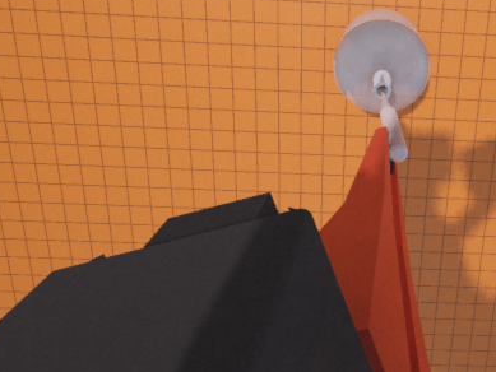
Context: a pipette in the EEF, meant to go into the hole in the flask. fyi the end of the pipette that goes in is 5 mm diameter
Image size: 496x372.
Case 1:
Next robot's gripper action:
Swing the pipette's rear end 5° left and 6° to the near side, pivoting on its leading end. Then guide it straight in.

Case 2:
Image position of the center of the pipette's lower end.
(382, 92)

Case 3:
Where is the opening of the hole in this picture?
(382, 90)

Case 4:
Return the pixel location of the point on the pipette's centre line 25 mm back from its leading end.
(388, 114)

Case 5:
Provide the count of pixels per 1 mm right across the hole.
2.0

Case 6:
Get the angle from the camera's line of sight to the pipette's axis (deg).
23

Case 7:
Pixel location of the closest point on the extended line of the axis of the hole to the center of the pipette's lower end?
(382, 92)

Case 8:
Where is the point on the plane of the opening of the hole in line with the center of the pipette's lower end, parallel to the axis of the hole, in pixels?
(382, 90)
